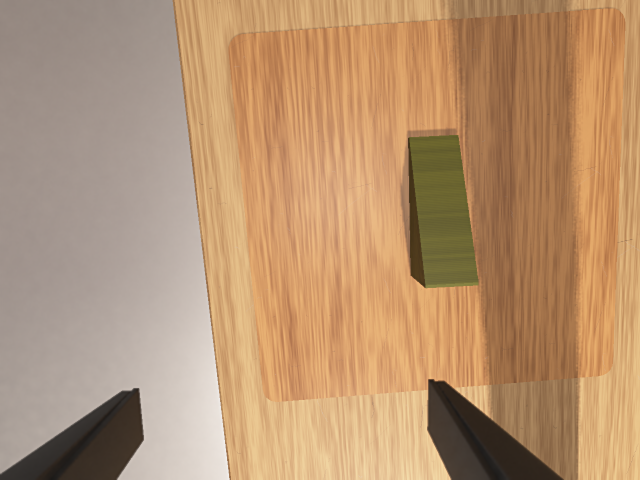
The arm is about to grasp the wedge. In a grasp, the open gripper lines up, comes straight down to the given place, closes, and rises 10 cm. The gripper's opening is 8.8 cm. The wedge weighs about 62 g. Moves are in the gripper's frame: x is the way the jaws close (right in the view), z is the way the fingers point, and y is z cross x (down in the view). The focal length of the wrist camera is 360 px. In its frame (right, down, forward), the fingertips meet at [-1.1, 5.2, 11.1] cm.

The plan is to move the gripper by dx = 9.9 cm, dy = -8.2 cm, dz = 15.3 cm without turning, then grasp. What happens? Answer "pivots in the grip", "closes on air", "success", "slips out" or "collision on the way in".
success

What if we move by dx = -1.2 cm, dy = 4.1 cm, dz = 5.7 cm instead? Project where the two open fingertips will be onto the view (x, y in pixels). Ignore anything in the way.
[179, 421] and [362, 415]

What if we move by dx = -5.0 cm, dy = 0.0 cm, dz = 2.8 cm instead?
[45, 372] and [275, 365]

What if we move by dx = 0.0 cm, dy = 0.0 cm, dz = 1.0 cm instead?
[156, 395] and [418, 387]

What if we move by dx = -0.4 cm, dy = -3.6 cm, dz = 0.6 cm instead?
[128, 295] and [411, 287]

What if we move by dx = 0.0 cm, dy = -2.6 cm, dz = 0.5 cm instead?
[142, 327] and [424, 319]
